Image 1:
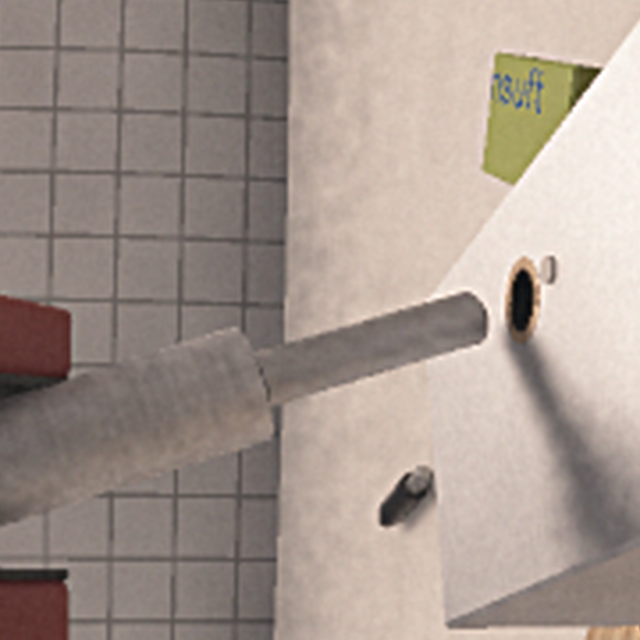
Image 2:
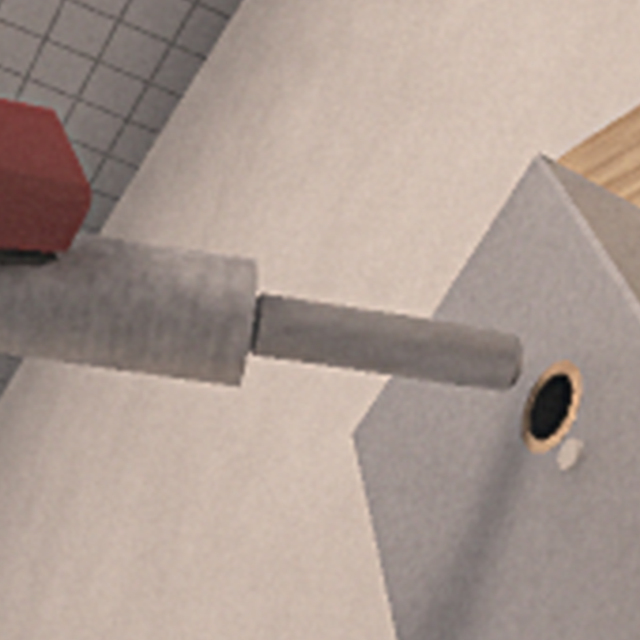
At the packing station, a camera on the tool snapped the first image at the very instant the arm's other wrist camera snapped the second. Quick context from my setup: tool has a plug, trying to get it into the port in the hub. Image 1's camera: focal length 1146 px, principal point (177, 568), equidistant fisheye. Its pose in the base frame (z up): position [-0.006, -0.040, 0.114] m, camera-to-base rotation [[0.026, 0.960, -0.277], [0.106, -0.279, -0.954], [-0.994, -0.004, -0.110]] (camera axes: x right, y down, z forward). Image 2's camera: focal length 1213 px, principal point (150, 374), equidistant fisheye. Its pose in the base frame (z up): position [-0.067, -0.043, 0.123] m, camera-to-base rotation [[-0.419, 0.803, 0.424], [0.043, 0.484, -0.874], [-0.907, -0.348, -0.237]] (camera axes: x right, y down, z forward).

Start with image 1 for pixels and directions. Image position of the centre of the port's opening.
(522, 300)

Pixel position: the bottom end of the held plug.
(480, 315)

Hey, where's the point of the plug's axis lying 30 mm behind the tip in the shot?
(87, 435)

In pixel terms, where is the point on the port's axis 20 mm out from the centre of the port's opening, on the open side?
(245, 283)

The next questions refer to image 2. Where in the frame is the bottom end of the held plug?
(516, 363)

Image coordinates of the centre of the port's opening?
(551, 406)

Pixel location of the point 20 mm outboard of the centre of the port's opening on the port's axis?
(279, 289)

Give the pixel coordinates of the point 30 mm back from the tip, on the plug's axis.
(61, 296)

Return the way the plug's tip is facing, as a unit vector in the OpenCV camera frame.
[0.99, 0.14, 0.00]

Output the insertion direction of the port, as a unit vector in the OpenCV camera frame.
[0.91, 0.35, 0.24]

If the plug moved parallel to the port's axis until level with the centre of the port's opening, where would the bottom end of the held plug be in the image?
(538, 373)

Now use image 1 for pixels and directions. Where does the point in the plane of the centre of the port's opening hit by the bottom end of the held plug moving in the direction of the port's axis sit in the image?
(504, 316)

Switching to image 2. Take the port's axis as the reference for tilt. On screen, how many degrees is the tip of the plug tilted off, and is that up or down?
14.4°, up

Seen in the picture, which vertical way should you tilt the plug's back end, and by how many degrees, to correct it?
Up, 14.4°

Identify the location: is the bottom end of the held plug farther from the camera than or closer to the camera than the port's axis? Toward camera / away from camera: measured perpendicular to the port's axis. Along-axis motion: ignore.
Farther

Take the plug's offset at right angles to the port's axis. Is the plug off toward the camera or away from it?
away

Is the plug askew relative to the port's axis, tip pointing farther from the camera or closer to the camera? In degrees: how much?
Closer, 11.9°

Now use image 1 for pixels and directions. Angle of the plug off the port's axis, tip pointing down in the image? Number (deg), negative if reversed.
-18.3

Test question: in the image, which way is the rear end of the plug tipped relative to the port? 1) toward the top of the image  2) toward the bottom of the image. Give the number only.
2

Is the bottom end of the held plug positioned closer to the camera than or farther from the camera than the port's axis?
Farther

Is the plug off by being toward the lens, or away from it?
Away from the lens, 3 mm.
